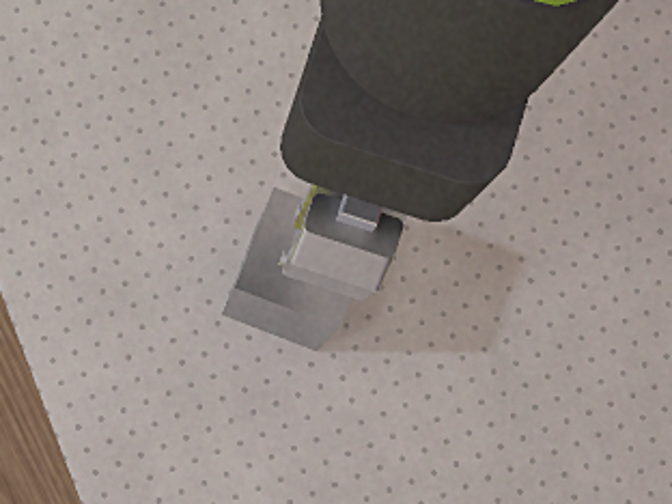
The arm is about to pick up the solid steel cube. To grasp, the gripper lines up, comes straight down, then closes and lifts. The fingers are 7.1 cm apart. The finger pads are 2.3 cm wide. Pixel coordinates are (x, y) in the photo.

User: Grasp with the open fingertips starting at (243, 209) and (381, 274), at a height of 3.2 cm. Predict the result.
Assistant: It's held firmly, and lifts cleanly.
